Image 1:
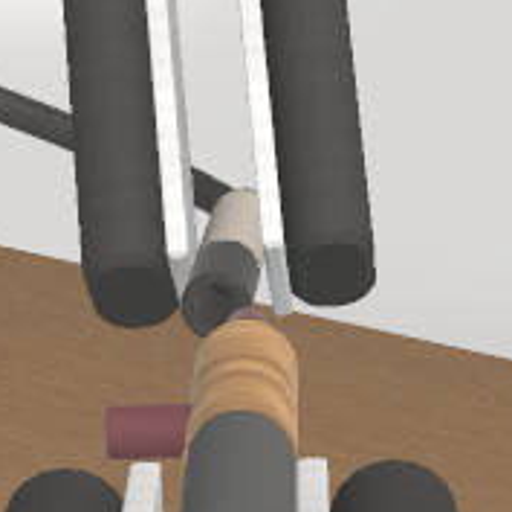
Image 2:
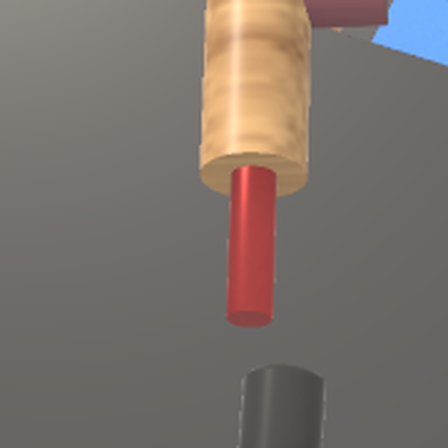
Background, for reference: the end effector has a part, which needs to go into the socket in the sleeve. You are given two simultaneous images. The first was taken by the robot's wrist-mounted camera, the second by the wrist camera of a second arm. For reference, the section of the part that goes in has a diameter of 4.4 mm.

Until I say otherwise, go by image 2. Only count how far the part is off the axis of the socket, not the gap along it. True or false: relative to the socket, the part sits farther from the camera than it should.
True
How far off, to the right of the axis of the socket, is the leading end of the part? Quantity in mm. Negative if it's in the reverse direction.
-3.6
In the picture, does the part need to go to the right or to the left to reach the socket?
It needs to go to the right.
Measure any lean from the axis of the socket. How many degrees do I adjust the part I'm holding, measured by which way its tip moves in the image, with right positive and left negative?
-2.4°
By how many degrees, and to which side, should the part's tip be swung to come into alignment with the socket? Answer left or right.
2.4 degrees, left
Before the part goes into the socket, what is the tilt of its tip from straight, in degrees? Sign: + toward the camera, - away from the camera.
+2.0°
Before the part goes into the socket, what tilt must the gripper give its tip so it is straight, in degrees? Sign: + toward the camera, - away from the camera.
-2.0°
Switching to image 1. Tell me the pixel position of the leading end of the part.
(248, 327)
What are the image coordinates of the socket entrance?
(215, 307)
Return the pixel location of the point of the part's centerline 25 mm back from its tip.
(243, 403)
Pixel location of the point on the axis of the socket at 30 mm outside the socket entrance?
(192, 387)
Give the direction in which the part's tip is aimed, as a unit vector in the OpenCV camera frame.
[0.01, -0.32, 0.95]
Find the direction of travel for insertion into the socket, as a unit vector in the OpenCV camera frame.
[0.06, -0.30, 0.95]
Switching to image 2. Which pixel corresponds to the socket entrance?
(285, 377)
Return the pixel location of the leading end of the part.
(249, 319)
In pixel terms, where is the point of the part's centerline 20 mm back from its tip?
(255, 122)
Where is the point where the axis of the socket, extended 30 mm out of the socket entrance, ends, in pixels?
(306, 76)
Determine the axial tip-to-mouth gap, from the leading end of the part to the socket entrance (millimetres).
5.7
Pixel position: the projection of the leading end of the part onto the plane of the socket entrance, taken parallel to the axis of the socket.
(245, 378)
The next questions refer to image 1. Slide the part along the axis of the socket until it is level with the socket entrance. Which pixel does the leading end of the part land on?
(251, 313)
